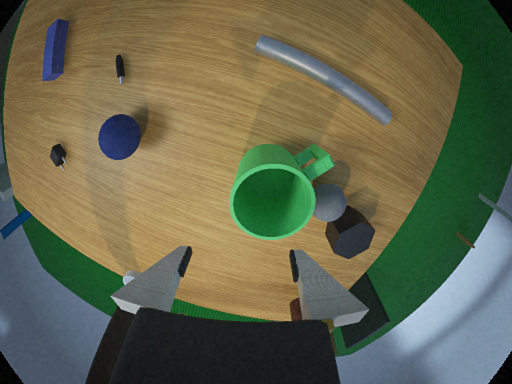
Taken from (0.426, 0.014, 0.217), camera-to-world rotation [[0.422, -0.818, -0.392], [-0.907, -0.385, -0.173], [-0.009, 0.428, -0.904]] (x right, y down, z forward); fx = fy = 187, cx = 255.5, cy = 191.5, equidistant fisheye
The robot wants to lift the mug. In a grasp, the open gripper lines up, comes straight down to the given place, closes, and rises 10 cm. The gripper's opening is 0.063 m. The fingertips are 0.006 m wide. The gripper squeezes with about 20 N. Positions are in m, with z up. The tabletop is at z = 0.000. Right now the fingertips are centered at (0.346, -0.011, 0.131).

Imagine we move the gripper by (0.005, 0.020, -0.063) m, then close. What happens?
It's held firmly, and lifts cleanly.
